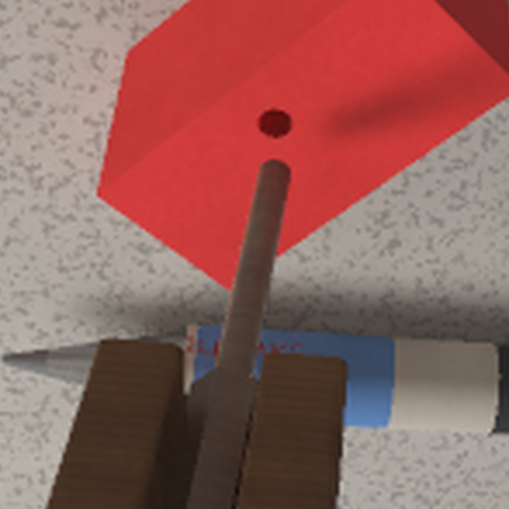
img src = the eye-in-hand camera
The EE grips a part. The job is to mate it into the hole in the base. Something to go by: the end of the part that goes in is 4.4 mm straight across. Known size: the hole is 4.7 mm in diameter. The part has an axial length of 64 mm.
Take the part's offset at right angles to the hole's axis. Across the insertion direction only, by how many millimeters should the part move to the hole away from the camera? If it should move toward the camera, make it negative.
-4 mm
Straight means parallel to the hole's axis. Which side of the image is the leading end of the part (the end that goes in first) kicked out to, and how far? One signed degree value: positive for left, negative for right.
-5°
